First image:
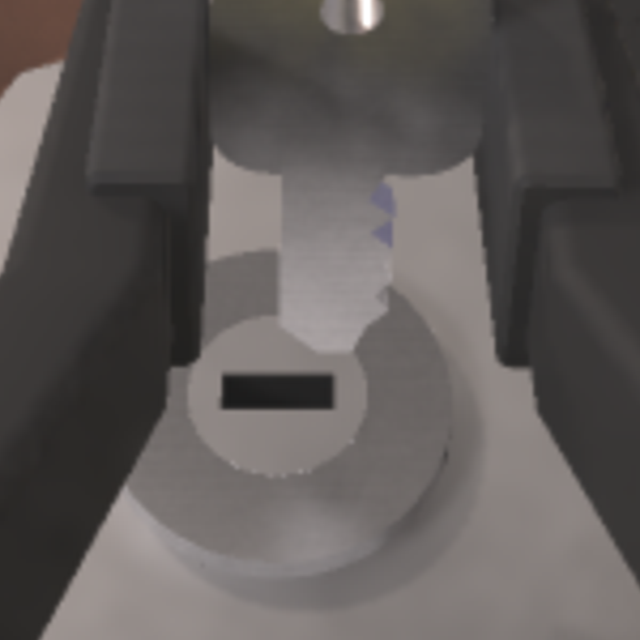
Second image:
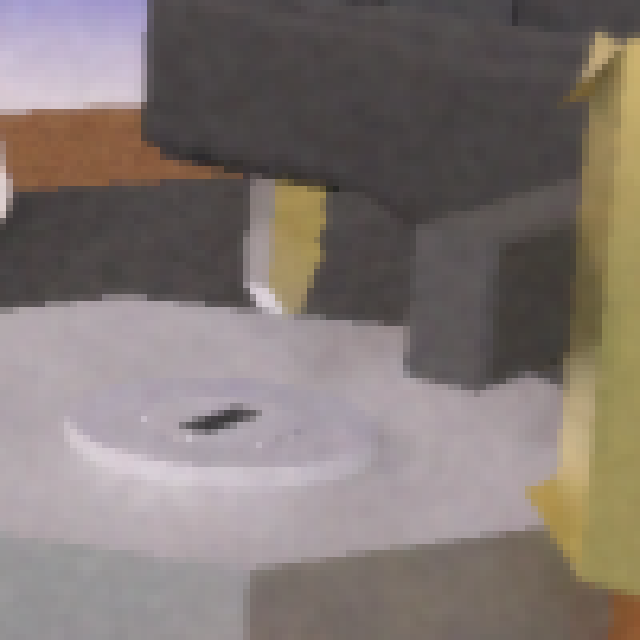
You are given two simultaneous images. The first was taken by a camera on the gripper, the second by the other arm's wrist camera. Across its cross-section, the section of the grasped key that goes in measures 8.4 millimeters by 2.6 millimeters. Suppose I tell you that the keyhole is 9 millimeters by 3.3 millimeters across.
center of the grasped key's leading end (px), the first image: (333, 337)
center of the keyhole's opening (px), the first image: (277, 391)
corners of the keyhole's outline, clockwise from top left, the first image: (221, 373), (333, 373), (334, 410), (220, 409)
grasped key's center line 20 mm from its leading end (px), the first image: (343, 145)
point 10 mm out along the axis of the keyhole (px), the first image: (278, 306)
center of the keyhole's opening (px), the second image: (222, 420)
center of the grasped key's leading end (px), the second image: (282, 310)
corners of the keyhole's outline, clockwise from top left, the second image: (177, 426), (237, 406), (266, 413), (206, 434)
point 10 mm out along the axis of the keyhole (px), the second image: (227, 314)
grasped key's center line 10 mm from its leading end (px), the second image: (289, 202)
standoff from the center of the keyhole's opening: 10 mm
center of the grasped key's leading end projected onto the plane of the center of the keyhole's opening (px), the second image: (276, 417)
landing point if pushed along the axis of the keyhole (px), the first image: (331, 424)
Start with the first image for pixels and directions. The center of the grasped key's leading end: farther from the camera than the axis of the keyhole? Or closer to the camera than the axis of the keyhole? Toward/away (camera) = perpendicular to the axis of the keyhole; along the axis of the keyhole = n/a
closer
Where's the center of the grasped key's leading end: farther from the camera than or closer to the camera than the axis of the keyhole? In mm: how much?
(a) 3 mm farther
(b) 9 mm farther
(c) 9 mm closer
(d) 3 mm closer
d
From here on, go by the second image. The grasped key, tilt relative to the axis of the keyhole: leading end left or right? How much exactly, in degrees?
1 degree left
